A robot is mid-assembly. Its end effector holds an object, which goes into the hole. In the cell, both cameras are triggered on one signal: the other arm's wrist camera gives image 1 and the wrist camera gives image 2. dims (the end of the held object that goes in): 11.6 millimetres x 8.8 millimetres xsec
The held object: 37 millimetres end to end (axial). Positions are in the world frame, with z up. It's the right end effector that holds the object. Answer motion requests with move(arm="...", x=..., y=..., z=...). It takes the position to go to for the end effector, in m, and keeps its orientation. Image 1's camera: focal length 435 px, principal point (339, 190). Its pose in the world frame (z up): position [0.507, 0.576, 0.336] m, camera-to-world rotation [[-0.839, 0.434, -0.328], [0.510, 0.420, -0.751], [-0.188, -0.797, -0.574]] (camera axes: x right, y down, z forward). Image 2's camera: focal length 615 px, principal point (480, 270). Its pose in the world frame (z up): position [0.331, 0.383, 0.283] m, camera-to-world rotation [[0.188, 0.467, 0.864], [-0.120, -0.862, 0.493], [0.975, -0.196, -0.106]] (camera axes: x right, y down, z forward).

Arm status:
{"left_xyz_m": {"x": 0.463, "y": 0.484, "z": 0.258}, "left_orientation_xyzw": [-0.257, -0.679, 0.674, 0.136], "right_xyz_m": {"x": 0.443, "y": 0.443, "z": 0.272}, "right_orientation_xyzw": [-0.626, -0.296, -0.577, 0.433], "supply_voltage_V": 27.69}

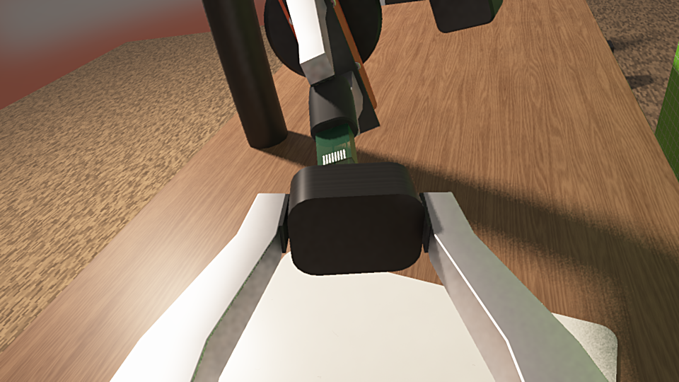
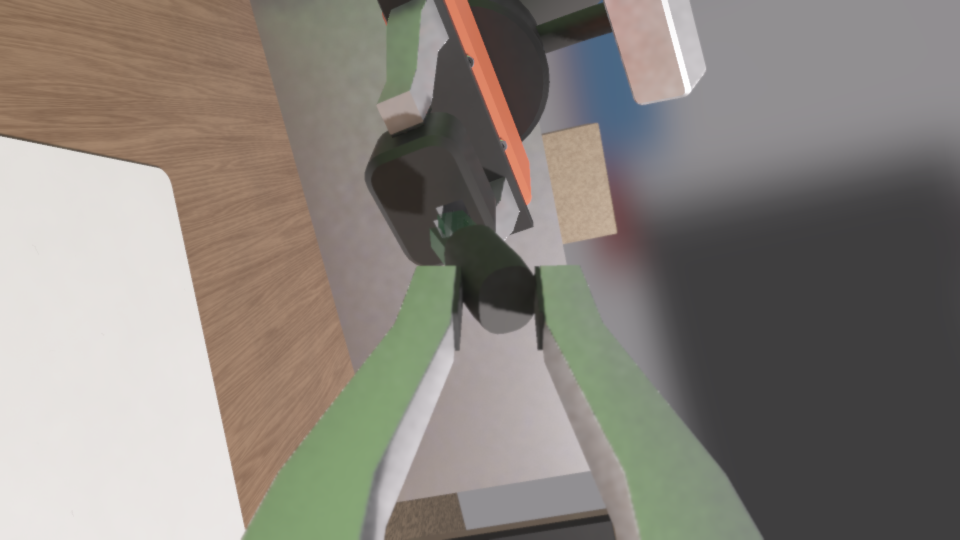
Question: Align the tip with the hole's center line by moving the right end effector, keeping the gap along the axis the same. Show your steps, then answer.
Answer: Now at {"x": 0.443, "y": 0.443, "z": 0.272}
Move by {"x": 0.003, "y": -0.001, "z": 0.001}
x: 0.443 + 0.003 = 0.446
y: 0.443 - 0.001 = 0.442
z: 0.272 + 0.001 = 0.273
So: move(arm="right", x=0.446, y=0.442, z=0.273)

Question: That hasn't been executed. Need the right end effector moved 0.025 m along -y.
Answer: move(arm="right", x=0.443, y=0.418, z=0.272)
